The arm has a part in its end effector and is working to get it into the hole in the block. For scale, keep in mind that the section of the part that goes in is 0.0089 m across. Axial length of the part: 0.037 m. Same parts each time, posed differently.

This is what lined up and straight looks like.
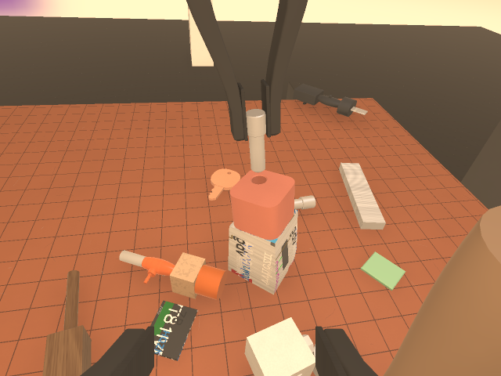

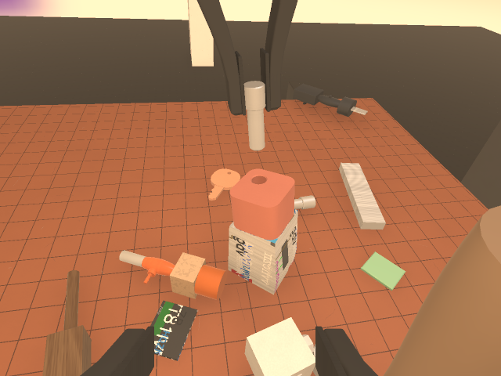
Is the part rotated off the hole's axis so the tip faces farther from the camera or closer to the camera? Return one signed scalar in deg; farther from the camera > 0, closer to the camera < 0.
0.0

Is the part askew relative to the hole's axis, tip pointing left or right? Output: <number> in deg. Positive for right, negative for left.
0.0

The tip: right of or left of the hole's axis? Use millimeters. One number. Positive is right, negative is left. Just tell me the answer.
0

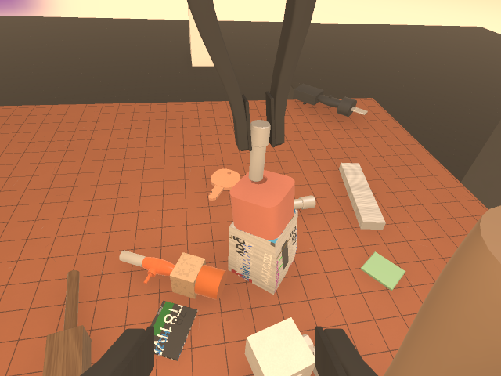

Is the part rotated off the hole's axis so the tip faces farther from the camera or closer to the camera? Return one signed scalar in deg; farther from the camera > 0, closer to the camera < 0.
-1.5

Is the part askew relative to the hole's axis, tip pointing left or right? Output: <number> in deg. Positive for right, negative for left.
-7.6

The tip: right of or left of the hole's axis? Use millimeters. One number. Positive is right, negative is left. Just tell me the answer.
-2

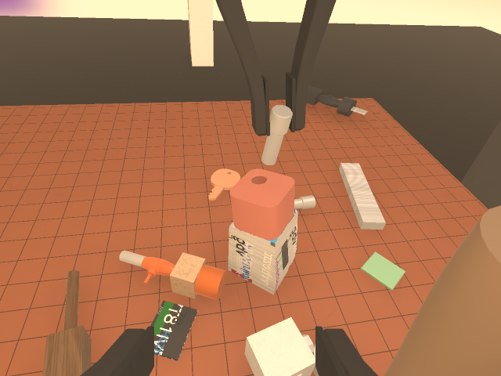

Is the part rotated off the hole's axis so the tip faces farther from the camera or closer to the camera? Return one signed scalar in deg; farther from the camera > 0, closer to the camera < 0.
11.9

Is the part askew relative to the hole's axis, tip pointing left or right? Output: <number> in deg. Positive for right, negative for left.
-12.8

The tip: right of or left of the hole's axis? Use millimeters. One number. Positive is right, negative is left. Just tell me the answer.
6

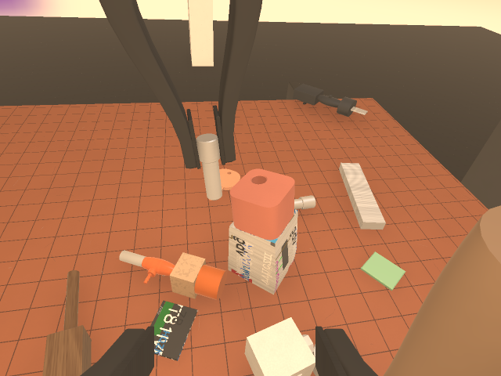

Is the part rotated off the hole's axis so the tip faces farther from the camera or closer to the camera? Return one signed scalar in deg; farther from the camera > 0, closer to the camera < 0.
-4.2

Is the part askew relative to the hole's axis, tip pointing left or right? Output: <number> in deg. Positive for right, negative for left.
-1.1

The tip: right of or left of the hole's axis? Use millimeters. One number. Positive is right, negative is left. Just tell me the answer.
-27

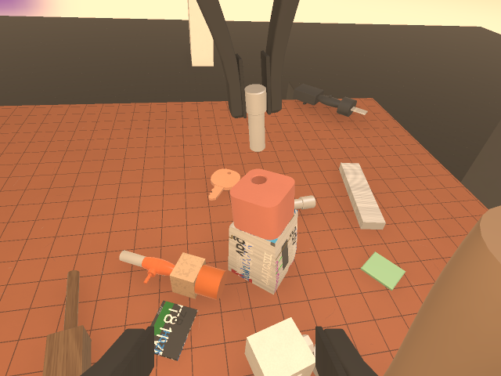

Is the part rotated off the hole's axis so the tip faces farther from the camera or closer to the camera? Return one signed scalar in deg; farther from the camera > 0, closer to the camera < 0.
6.4

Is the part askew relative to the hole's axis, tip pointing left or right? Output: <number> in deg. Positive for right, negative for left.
-0.6

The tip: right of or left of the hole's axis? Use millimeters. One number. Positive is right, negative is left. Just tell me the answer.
0

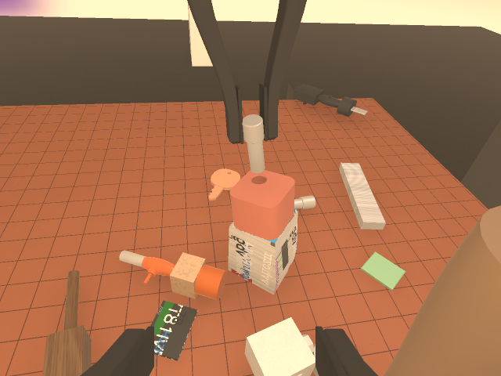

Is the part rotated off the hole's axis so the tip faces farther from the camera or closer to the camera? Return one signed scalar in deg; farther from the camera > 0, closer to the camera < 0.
10.6

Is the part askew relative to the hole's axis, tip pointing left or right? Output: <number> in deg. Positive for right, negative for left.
2.4

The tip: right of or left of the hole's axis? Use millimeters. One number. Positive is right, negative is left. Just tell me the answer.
0
